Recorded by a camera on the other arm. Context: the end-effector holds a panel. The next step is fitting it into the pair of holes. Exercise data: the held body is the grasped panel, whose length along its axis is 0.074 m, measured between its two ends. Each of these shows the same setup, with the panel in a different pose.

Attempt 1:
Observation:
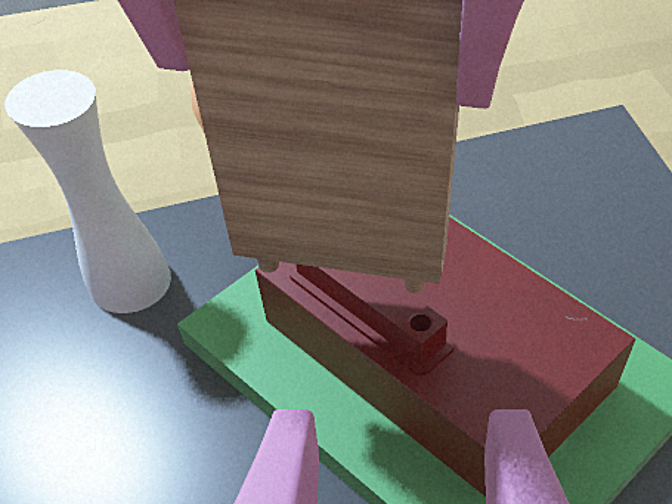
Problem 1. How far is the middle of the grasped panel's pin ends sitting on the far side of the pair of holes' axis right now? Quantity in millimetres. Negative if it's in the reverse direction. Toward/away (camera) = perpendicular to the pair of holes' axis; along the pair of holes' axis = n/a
-2.5
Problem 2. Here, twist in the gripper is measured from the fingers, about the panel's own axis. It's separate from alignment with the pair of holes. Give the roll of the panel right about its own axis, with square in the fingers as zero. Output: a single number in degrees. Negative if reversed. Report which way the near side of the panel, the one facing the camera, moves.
0
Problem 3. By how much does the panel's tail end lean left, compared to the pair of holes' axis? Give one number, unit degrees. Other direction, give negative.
-1
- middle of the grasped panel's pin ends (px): [341, 276]
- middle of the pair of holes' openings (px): [367, 283]
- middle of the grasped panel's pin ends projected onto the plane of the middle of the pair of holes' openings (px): [343, 293]

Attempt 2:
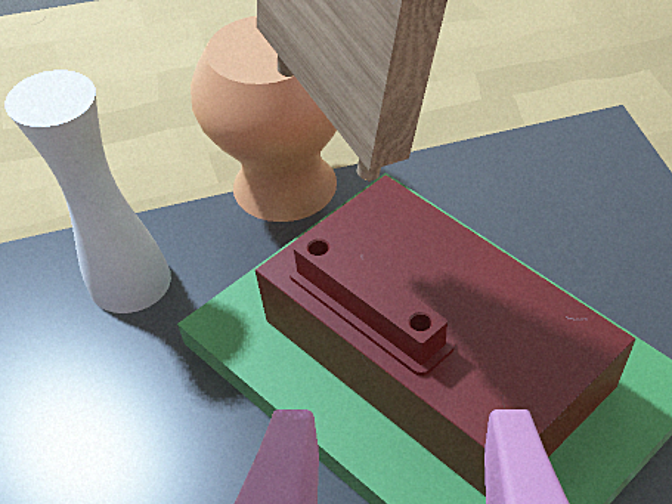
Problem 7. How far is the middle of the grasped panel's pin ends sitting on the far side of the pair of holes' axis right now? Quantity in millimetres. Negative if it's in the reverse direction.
+17.9
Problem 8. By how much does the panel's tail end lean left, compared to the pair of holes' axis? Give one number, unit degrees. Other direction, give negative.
-11
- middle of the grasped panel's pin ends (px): [326, 121]
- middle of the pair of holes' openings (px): [367, 283]
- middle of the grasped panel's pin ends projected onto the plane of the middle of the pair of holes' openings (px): [336, 229]

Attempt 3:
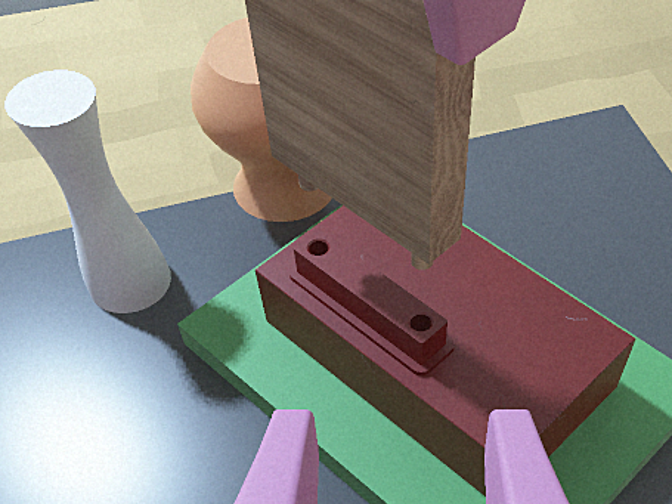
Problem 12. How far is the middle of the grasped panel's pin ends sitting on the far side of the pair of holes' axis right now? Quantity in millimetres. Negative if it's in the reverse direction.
0.0
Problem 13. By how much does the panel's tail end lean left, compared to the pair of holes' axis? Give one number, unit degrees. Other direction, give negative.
0
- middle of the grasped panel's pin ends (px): [364, 223]
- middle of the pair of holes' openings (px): [367, 283]
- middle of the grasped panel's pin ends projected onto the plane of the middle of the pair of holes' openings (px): [367, 283]

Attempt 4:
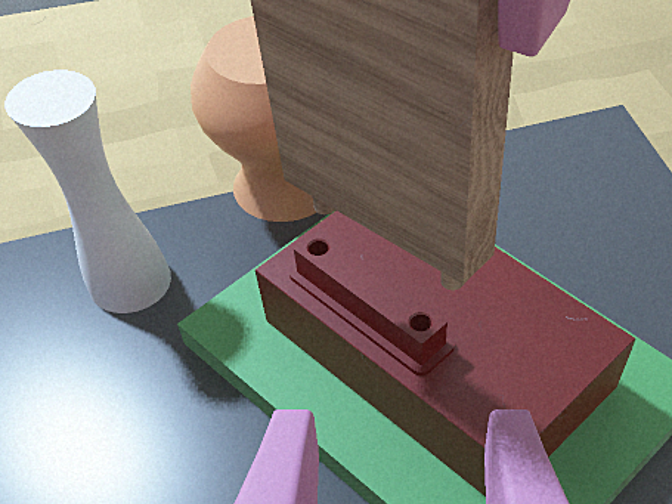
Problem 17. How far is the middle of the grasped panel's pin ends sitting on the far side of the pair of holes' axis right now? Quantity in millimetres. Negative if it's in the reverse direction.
-11.0
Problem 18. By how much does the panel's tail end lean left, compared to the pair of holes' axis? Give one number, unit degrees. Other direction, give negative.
+1
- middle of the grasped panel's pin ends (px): [386, 244]
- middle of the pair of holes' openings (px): [367, 283]
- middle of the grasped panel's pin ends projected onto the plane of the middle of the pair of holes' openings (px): [388, 319]

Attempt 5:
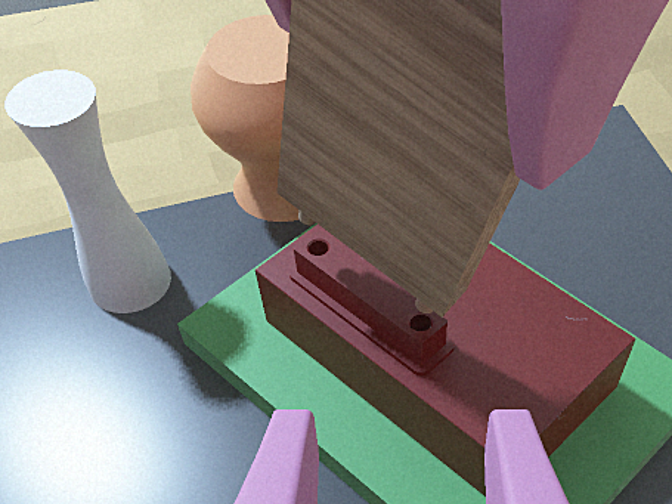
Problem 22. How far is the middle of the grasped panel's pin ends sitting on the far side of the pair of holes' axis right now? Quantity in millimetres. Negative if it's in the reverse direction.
0.0
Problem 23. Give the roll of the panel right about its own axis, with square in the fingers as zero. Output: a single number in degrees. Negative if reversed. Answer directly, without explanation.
+9
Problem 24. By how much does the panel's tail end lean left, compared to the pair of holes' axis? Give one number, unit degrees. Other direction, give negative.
-11
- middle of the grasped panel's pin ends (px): [366, 261]
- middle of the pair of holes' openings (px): [367, 283]
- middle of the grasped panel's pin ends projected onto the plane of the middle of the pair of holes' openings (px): [367, 283]

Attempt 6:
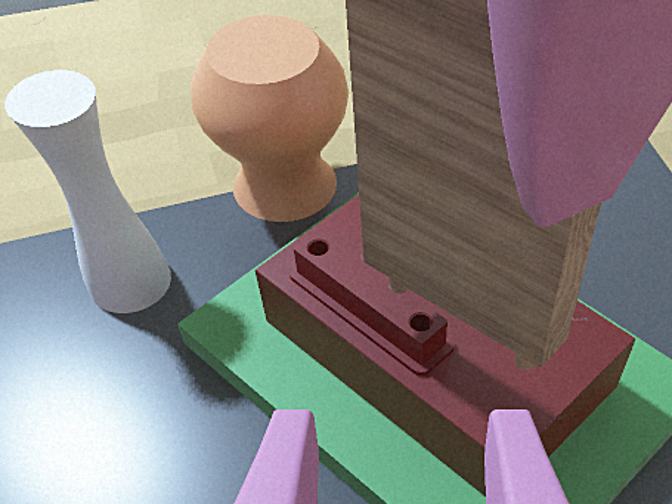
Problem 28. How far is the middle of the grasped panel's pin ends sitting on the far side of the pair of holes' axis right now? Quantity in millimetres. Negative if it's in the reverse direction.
-17.9
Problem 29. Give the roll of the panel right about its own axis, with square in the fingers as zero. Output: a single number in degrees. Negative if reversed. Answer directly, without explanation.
+22
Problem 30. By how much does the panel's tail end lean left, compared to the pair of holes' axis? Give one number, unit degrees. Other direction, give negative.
+1
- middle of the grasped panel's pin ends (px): [460, 323]
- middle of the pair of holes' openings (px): [367, 283]
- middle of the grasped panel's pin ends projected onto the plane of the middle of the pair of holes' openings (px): [458, 345]

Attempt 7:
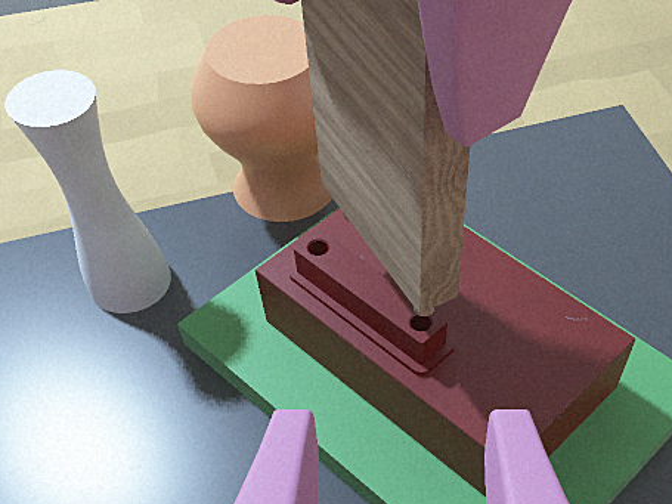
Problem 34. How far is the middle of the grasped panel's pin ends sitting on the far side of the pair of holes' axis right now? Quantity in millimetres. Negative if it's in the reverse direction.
+3.1
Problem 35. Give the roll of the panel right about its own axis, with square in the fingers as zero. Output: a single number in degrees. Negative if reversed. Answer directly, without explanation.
-10
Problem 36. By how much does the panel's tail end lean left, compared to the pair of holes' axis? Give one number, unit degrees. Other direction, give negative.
0
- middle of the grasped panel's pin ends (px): [387, 261]
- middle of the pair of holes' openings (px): [367, 283]
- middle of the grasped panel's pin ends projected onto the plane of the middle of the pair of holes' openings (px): [387, 272]

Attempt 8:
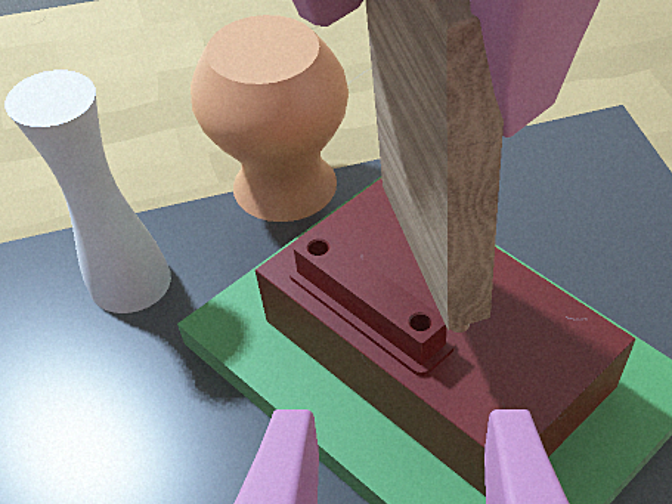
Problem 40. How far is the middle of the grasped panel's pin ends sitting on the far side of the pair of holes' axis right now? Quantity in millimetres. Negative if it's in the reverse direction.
+0.3
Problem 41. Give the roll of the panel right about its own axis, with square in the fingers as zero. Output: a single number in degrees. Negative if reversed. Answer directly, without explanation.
-29
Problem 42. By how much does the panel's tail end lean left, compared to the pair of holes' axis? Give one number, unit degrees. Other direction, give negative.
+3
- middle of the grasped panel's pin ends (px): [433, 271]
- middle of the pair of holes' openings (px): [367, 283]
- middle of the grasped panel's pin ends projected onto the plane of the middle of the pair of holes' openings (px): [433, 281]
